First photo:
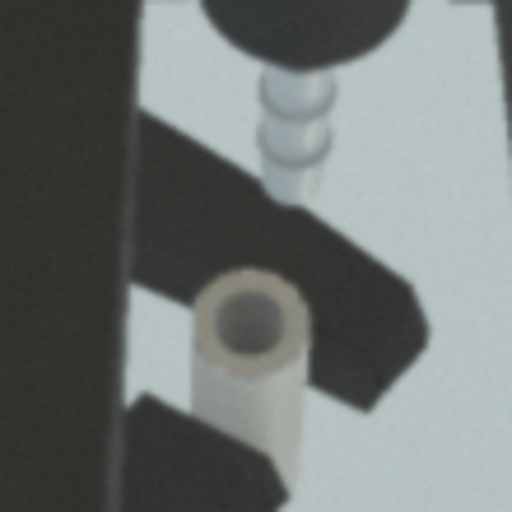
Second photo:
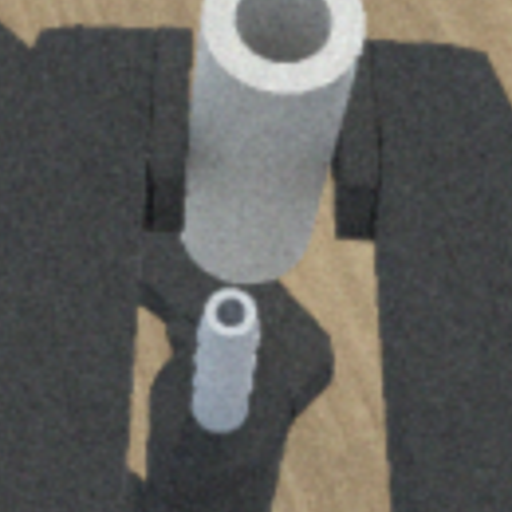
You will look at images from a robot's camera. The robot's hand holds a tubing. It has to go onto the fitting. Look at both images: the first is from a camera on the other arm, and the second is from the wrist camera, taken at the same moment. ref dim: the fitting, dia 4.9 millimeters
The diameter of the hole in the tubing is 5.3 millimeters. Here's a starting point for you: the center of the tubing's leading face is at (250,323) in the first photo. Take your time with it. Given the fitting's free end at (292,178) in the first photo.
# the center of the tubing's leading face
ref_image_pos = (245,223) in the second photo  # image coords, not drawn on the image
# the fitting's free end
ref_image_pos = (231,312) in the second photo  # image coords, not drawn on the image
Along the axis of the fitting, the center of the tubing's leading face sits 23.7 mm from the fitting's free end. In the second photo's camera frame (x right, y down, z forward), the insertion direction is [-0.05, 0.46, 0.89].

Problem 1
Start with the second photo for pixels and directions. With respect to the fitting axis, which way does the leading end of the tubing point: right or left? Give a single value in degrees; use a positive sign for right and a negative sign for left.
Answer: -2

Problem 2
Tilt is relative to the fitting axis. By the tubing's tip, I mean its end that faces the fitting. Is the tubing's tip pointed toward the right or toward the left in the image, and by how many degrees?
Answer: Toward the left, 2°

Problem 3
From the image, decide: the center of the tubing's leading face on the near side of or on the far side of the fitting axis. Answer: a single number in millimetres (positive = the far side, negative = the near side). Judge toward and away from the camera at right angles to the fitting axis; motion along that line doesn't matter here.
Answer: -3.1

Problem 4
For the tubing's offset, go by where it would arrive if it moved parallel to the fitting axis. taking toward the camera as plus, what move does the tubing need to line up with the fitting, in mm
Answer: -3.1 mm
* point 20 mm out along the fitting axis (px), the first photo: (283,324)
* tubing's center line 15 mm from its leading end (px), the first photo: (247,408)
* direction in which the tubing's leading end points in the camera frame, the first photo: [0.01, -0.60, -0.80]
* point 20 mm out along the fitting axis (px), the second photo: (243,204)
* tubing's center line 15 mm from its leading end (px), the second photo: (264,124)
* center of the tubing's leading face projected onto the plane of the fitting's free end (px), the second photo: (229,350)
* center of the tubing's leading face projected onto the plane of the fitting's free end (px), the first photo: (256,151)
